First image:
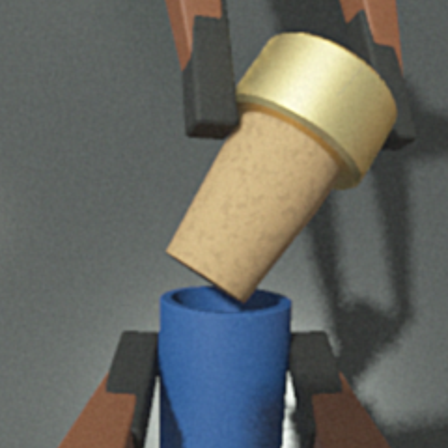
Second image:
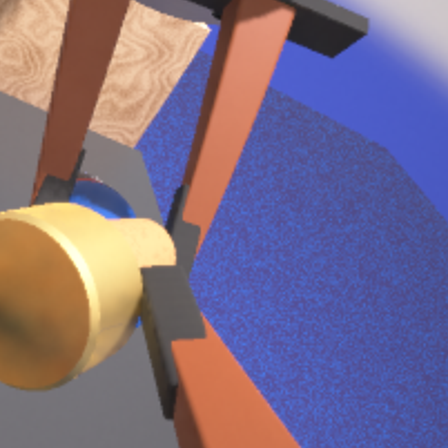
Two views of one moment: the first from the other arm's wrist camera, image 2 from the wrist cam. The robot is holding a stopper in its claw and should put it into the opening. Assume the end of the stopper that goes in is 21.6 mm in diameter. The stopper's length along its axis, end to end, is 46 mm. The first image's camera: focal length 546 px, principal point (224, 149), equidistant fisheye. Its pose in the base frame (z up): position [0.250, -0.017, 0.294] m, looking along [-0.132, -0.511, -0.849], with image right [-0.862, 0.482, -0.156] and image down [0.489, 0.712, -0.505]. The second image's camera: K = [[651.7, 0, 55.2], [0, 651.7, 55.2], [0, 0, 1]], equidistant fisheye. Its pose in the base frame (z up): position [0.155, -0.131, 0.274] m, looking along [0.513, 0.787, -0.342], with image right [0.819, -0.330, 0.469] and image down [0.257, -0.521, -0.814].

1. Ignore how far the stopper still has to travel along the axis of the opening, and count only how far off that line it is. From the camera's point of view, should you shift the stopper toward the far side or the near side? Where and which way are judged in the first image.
The far side
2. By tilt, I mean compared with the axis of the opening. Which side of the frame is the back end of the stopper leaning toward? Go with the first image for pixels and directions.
Right
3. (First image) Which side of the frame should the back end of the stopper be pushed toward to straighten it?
Left
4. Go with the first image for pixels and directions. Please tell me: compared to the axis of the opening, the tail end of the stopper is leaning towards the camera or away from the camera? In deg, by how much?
away, 13.9 degrees
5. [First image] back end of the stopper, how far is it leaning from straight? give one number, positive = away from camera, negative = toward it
+13.9°
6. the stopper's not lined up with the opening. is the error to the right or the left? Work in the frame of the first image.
to the left
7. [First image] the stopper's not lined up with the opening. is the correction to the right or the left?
to the right
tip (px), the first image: (204, 277)
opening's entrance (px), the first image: (226, 298)
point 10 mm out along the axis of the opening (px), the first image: (227, 249)
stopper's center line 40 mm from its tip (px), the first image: (316, 105)
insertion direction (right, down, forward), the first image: [-0.03, 1.00, -0.05]
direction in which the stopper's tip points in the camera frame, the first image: [-0.55, 0.80, -0.25]
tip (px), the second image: (139, 255)
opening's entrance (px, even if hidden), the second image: (104, 284)
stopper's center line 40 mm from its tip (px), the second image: (35, 297)
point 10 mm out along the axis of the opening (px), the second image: (109, 294)
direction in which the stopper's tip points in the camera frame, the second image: [0.54, 0.09, 0.84]
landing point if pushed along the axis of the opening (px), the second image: (136, 251)
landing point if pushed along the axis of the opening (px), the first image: (203, 308)
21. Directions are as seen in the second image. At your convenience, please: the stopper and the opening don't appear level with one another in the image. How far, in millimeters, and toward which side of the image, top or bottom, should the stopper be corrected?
Toward the bottom, 7.6 mm
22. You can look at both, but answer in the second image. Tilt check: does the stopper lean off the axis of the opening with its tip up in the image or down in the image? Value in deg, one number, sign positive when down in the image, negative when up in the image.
-1.1
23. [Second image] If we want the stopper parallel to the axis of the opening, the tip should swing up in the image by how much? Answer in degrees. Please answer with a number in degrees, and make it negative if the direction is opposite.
-1.1
